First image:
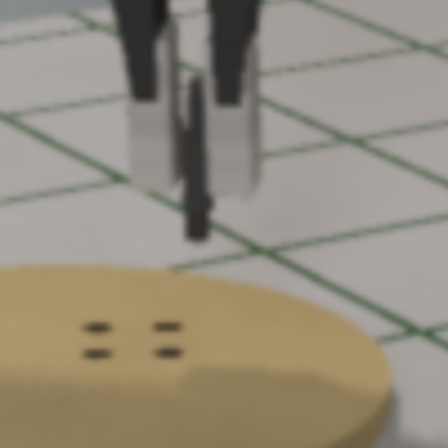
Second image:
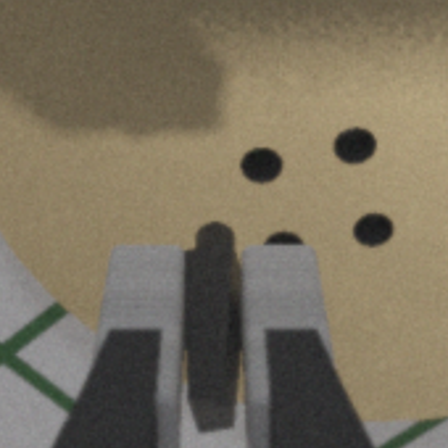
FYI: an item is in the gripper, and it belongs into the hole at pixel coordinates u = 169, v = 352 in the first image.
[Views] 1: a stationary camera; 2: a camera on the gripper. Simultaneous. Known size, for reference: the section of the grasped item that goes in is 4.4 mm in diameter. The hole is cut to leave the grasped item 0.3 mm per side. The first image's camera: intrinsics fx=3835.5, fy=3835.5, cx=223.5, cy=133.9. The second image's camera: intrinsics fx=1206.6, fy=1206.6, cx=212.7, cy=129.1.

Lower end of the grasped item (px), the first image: (197, 239)
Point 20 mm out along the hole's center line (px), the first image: (168, 238)
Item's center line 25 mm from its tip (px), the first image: (198, 92)
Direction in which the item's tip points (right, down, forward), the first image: [-0.01, 0.96, 0.29]
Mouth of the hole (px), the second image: (261, 165)
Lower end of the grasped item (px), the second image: (215, 237)
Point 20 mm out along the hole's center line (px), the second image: (268, 260)
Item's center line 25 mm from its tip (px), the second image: (211, 396)
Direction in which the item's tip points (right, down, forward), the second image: [0.02, -0.50, 0.87]
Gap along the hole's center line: 21.6 mm
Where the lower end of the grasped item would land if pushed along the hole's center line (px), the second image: (215, 136)
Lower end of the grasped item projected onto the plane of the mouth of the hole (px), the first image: (198, 363)
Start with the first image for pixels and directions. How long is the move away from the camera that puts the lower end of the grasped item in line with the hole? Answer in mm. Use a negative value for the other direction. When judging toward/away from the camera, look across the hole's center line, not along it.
5.4
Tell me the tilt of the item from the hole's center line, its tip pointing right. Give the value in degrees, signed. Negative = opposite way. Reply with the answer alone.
-1
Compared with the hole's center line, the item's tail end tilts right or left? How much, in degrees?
Right, 1°
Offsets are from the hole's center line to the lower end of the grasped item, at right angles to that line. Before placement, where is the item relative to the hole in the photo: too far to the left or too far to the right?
It's too far to the right.
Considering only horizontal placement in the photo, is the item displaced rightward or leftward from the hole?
It's displaced rightward.
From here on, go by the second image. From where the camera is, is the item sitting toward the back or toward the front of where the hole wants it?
front
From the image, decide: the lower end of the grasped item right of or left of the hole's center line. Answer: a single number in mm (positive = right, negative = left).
-5.7
